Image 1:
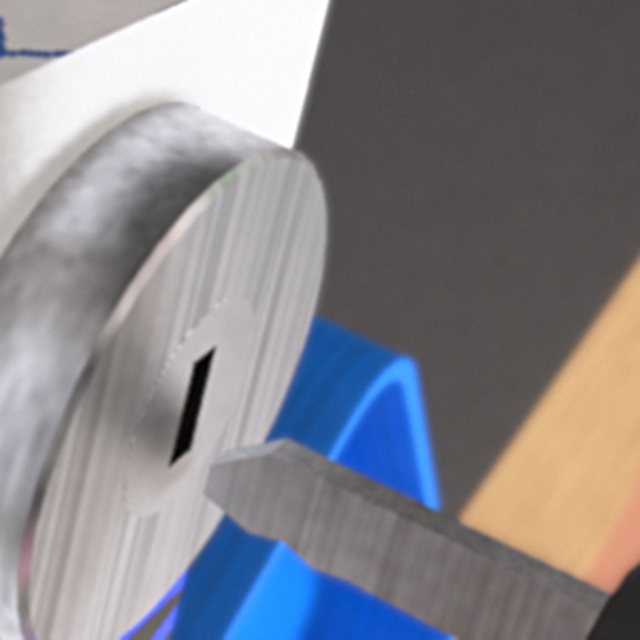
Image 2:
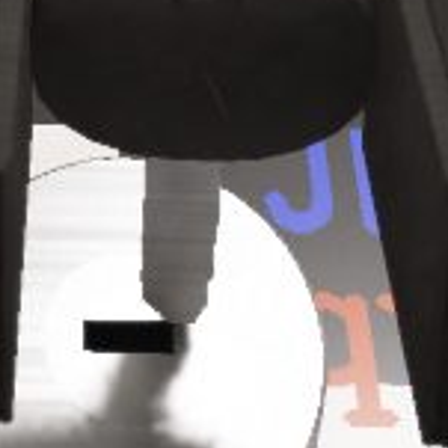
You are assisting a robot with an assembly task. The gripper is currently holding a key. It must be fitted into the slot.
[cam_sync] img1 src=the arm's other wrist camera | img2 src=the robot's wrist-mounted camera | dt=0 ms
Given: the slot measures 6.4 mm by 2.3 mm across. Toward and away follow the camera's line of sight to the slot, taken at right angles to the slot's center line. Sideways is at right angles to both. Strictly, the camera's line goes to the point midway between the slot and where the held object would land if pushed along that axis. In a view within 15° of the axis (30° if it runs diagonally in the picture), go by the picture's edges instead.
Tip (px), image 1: (215, 471)
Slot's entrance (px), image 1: (191, 406)
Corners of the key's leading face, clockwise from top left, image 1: (210, 464), (228, 449), (220, 478), (202, 494)
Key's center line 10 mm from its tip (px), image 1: (384, 553)
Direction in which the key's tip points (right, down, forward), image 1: [-0.89, -0.35, 0.27]
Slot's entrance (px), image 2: (128, 336)
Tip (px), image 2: (181, 309)
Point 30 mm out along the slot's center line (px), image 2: (138, 92)
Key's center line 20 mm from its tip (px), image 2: (193, 150)
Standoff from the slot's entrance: 1.7 mm
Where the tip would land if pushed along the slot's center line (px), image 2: (180, 321)
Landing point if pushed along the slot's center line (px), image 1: (188, 458)
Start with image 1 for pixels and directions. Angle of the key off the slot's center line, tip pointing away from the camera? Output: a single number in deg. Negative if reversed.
0
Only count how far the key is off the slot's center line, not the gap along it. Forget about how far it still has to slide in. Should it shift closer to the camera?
Yes
